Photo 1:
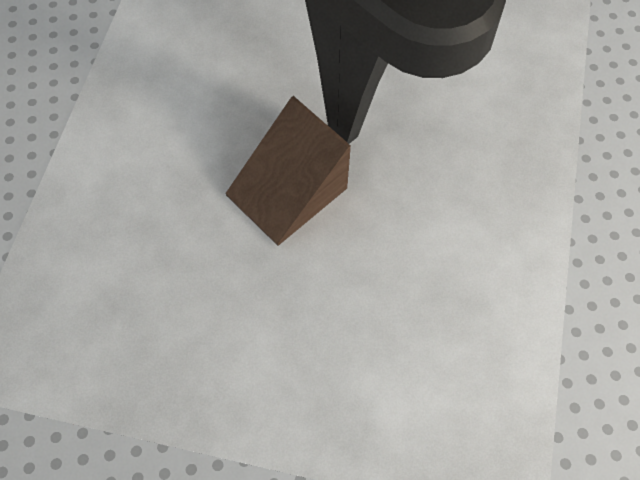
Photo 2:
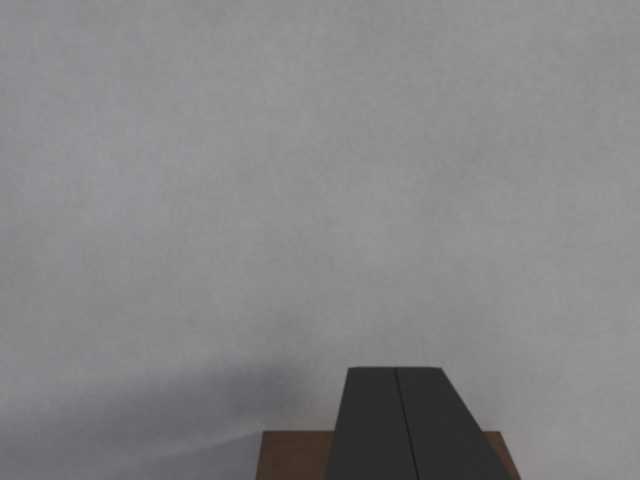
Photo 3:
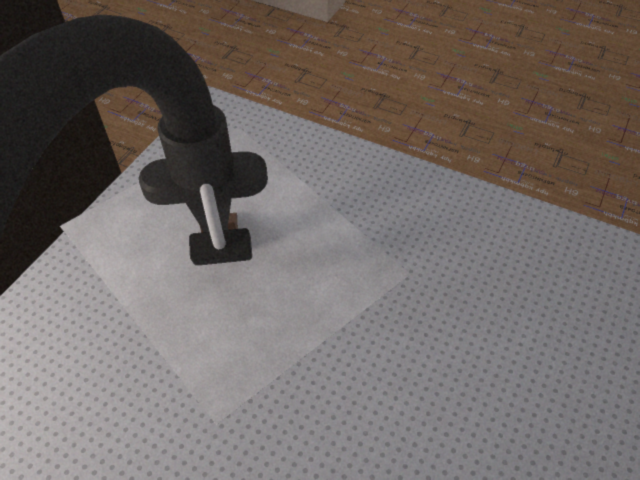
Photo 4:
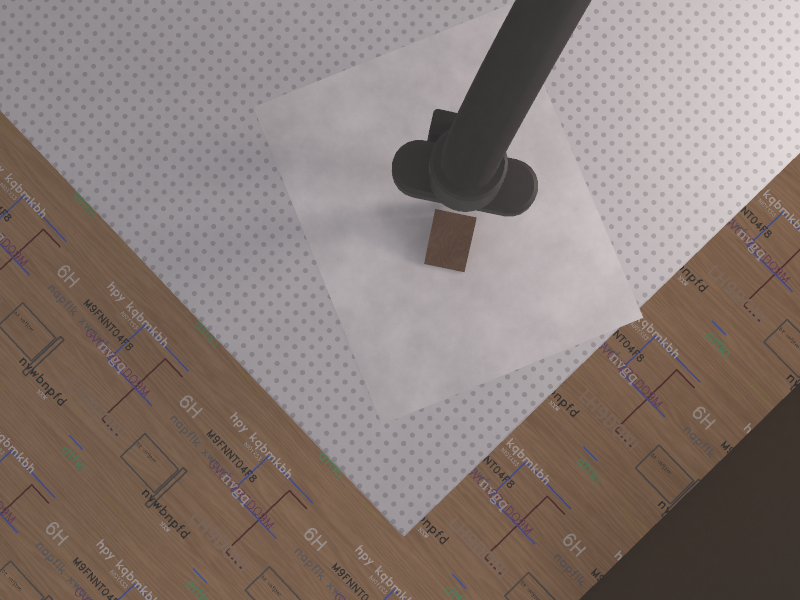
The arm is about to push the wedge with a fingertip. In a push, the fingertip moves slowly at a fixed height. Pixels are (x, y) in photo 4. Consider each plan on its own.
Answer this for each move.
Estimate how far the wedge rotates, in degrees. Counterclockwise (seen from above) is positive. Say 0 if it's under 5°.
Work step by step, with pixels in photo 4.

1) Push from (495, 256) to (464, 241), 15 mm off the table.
Center of mass: (451, 234)
Looking along the push, its line passes 1 mm left of the center of mass.
That leaves almost no lever to turn it.
Answer: 0

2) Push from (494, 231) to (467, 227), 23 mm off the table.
Center of mass: (451, 234)
Looking along the push, its line passes 10 mm right of the center of mass.
Pushing on the right turns it counterclockwise.
Answer: 14

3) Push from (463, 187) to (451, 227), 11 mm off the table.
Center of mass: (451, 234)
Looking along the push, its line passes 2 mm right of the center of mass.
That leaves almost no lever to turn it.
Answer: 0

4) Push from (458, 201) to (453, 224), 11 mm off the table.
Center of mass: (451, 234)
The line of the push goes through the center of mass.
That leaves almost no lever to turn it.
Answer: 0
